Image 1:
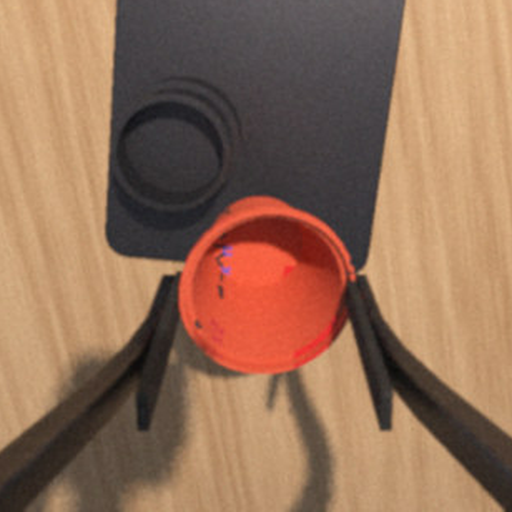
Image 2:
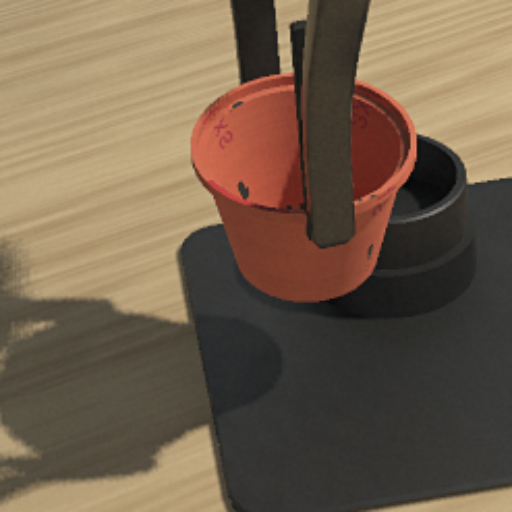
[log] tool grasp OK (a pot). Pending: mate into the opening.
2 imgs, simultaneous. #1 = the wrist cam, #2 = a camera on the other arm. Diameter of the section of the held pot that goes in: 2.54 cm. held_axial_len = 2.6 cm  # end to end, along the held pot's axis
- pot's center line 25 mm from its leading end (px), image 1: [268, 291]
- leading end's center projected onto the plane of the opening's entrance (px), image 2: [307, 268]
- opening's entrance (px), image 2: [384, 173]
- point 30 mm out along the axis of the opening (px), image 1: [144, 192]
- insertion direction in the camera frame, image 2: [0.12, 0.84, 0.52]
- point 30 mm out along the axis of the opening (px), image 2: [379, 41]
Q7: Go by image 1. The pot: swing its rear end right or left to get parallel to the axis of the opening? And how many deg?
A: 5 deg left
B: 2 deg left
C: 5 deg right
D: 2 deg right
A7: A
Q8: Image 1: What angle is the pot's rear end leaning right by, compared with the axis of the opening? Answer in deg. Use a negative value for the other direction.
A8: 5
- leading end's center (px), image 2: [306, 250]
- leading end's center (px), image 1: [258, 242]
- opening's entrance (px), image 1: [170, 154]
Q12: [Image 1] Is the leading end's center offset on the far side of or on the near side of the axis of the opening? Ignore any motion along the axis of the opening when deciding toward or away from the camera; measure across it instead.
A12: far side
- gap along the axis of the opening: 4.1 mm
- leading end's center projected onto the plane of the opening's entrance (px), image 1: [258, 236]
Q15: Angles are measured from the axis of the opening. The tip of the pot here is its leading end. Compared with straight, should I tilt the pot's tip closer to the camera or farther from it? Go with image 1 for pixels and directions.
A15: Closer to the camera.
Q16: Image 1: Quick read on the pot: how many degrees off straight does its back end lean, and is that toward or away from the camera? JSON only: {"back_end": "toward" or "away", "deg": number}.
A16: {"back_end": "toward", "deg": 2}
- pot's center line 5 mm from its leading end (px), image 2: [305, 230]
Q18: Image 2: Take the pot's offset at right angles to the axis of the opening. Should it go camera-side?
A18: No.
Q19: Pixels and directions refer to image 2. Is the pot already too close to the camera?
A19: Yes
